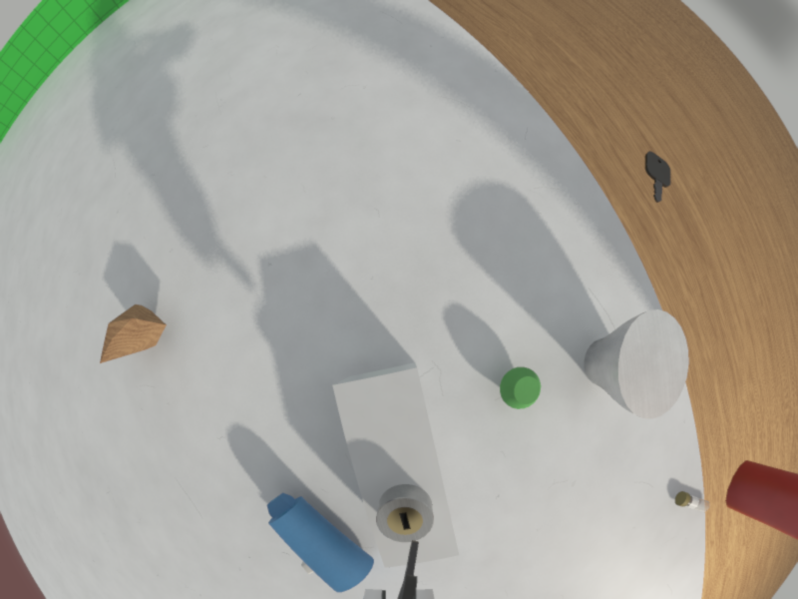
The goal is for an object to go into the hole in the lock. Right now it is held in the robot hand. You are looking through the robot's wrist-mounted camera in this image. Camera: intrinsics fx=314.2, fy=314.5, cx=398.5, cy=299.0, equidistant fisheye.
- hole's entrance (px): (404, 521)
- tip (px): (414, 542)
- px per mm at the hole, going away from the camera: 2.0
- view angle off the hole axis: 32.0 degrees
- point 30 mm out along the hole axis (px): (403, 566)
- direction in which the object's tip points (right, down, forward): [0.16, -0.13, 0.98]
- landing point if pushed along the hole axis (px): (414, 527)
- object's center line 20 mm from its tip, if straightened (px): (415, 575)
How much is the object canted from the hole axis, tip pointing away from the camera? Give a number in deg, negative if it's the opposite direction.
-16.0
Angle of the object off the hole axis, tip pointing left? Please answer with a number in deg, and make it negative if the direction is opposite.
-7.2
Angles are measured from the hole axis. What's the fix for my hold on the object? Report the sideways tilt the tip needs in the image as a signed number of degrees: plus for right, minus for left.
-7.2°
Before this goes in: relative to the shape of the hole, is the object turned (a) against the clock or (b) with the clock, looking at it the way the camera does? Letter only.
b
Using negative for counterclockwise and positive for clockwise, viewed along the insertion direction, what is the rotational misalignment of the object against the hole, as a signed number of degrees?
+22.3°
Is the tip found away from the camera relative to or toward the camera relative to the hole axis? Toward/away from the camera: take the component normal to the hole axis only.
away
